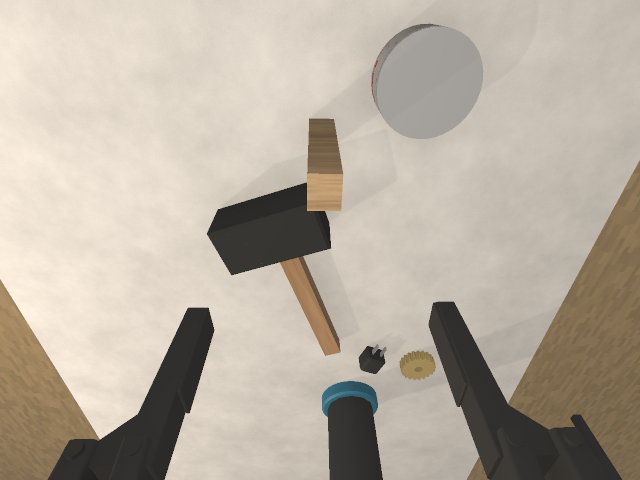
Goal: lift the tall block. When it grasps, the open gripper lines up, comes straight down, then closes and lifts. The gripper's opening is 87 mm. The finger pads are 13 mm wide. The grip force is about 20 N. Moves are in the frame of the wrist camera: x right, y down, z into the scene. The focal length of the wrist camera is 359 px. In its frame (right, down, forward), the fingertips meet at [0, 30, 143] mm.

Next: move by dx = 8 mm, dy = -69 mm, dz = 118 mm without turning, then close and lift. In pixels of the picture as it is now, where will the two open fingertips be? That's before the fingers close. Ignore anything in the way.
[272, 188] and [392, 185]

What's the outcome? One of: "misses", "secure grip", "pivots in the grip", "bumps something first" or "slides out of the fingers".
secure grip
